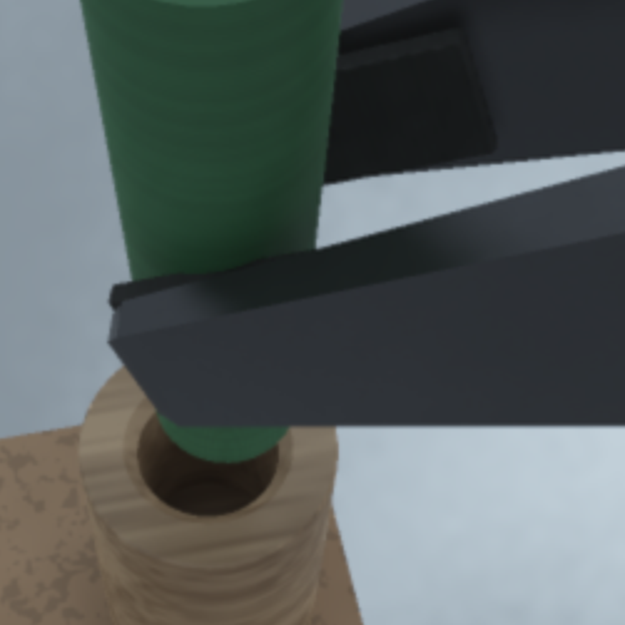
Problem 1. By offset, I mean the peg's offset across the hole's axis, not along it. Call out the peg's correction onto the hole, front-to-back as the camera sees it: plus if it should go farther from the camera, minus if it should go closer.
+4.2 mm
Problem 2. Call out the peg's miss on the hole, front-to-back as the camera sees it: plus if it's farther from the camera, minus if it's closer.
-4.2 mm
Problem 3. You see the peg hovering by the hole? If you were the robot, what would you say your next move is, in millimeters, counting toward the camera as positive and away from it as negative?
-4.2 mm
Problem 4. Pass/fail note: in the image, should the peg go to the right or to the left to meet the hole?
To the left
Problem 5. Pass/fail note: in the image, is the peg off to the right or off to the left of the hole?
Off to the right
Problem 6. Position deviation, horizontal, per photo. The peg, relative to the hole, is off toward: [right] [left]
Right
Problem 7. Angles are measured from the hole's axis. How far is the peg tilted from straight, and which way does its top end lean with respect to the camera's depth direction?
9.2 degrees, top end toward the camera
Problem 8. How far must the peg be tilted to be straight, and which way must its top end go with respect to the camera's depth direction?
9.2 degrees, top end away from the camera
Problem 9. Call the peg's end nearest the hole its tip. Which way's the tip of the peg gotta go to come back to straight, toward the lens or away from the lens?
Toward
